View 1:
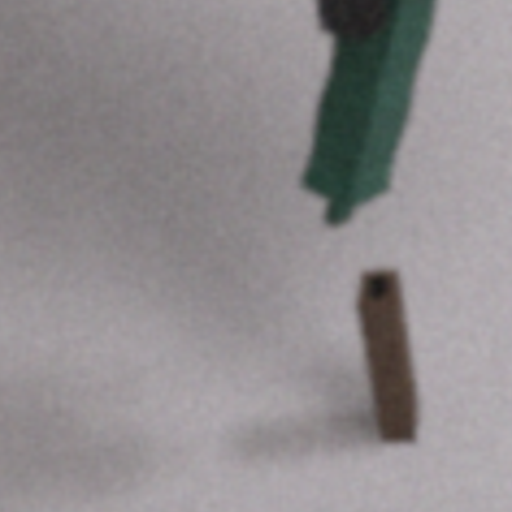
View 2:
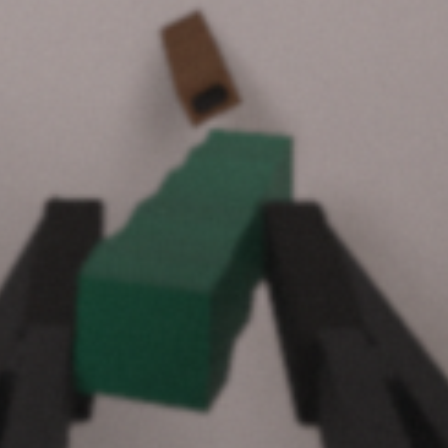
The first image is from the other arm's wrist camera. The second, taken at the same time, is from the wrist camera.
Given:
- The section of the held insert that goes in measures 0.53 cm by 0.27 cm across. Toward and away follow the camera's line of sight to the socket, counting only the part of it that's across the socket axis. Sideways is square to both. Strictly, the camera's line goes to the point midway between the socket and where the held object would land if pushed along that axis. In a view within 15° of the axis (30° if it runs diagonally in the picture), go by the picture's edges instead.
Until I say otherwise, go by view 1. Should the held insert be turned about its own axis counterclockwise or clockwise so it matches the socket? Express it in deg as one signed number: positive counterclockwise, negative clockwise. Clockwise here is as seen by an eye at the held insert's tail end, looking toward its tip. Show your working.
Across its tip, its midline runs from [330, 216] to [344, 223]
Matched to the socket, that would run from [328, 217] to [346, 222]
So it's rolled about 28° clockwise
So: 28
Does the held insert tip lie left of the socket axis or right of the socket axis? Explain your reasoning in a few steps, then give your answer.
Tip at [337, 219], socket at [377, 287]
Gap along the axis ≈ 15.8 mm
Pushed straight in, it lands at [352, 300]
Its miss has a component of 26.9 px left
Scale that way ≈ 6.46 px/mm
Offset = 26.9 / 6.46 = 4.2 mm
So: left
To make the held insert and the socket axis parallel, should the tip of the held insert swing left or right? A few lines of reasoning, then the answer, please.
Tip at [337, 219]
30 mm back along its center line: [383, 30]
If it were straight, that would be at [303, 40]
The difference has a component of 81.4 px right
At about 7.54 px/mm, that's 81.4 / 7.54 = 10.8 mm
Its tail end leans asin(10.8 / 30) = 21° that way, so its tip points left
So: right
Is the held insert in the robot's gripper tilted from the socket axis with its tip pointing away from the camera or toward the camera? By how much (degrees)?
toward, 7°
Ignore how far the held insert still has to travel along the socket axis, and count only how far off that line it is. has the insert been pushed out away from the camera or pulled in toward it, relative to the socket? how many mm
pulled in toward the camera, 2.0 mm
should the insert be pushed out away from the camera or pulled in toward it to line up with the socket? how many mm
pushed out away from the camera, 2.0 mm
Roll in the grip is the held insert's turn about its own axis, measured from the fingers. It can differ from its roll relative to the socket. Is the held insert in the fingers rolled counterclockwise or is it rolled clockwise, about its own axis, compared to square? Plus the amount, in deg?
clockwise, 1°
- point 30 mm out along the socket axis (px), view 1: [350, 127]
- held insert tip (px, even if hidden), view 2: [256, 158]
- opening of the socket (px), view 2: [209, 98]
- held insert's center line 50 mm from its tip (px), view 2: [174, 289]
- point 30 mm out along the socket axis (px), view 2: [243, 196]
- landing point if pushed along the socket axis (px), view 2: [237, 110]
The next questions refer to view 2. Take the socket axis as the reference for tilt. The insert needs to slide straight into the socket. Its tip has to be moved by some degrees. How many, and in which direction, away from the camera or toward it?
18 degrees, toward the camera.
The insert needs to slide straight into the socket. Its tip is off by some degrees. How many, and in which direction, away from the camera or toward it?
18 degrees, away from the camera.
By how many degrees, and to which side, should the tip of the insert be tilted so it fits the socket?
13° to the left
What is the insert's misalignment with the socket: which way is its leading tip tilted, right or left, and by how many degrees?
Right, 13 degrees
